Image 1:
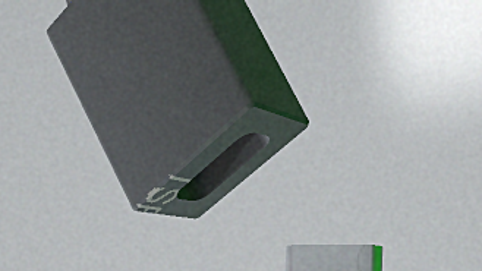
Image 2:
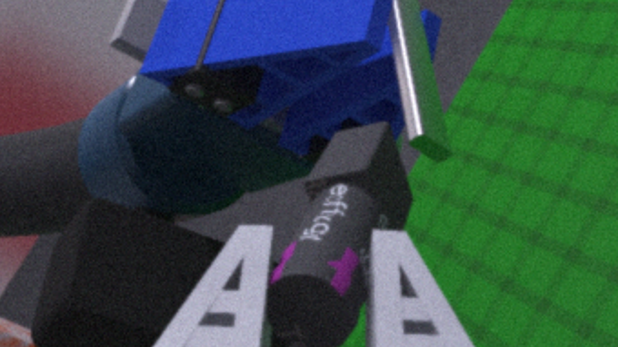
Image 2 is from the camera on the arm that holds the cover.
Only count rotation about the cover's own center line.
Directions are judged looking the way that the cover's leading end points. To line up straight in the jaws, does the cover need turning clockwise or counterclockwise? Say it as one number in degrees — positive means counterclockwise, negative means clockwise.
-21
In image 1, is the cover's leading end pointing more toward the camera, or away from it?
toward
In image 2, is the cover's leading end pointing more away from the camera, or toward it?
away
